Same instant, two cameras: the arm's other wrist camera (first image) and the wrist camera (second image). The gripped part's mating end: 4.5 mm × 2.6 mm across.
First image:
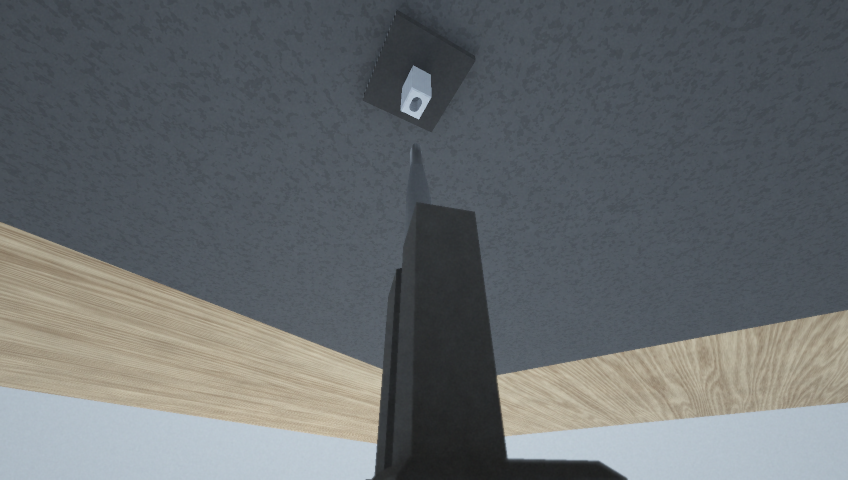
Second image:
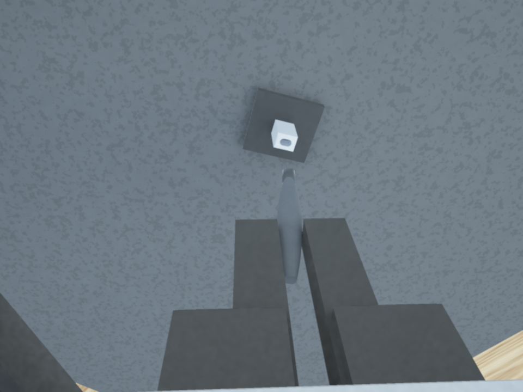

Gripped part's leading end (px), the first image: [415, 150]
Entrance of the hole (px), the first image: [415, 104]
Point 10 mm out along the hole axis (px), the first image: [415, 122]
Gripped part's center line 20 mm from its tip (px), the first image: [417, 199]
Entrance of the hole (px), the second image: [285, 142]
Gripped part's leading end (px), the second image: [288, 171]
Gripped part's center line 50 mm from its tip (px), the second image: [290, 263]
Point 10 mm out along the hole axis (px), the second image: [288, 153]
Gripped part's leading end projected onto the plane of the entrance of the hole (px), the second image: [282, 142]
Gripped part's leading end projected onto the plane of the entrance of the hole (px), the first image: [416, 100]
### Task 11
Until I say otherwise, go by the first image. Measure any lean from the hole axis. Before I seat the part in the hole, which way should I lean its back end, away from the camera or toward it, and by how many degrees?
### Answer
Away from the camera, by 5 degrees.
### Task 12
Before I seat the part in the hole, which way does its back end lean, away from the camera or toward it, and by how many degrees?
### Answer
Toward the camera, by 5 degrees.
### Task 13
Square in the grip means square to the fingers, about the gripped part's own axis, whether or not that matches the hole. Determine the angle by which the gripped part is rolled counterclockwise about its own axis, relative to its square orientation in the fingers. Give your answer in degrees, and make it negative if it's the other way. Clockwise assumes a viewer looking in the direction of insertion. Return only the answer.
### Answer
-3
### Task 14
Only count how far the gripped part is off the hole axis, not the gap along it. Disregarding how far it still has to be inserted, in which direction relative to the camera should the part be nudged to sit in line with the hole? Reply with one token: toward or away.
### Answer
away
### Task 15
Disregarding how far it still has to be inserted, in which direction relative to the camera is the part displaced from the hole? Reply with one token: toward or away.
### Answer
toward
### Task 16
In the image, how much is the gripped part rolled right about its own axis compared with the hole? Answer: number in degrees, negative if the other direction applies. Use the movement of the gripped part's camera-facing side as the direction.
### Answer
-11
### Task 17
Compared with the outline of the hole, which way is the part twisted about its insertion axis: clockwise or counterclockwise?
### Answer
It's twisted counterclockwise.
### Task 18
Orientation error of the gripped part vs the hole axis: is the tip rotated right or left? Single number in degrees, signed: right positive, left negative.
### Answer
-2
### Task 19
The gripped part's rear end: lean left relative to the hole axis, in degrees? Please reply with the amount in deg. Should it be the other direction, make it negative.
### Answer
-2
